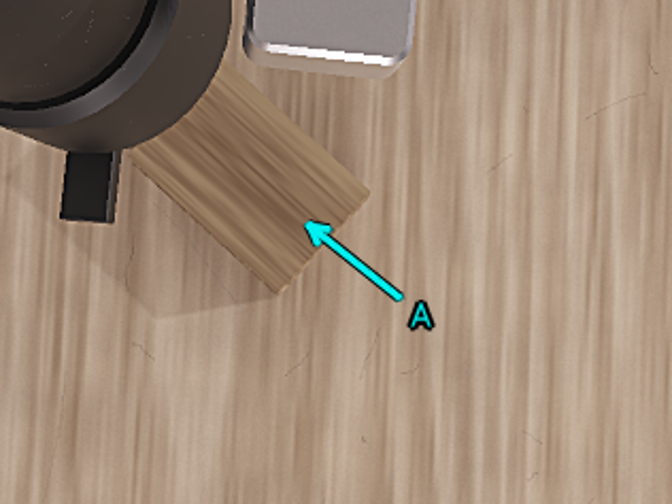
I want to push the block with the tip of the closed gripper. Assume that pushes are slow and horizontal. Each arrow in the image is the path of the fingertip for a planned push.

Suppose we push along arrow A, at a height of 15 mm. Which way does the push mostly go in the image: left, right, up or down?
left

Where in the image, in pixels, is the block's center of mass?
(249, 177)

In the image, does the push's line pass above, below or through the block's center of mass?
Through it

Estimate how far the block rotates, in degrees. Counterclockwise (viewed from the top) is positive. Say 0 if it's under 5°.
0
